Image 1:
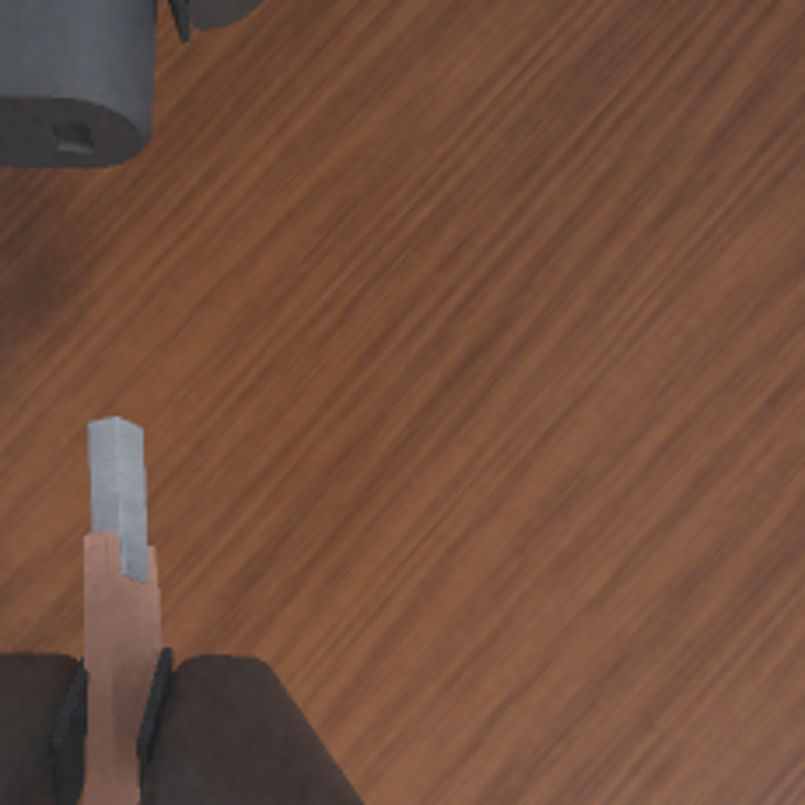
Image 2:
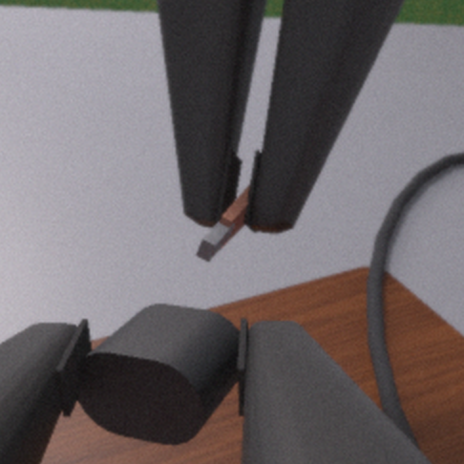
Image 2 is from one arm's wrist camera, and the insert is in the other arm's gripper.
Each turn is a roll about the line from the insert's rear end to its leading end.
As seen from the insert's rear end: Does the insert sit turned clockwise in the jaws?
No

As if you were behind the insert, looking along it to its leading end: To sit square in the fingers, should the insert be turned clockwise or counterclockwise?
Clockwise
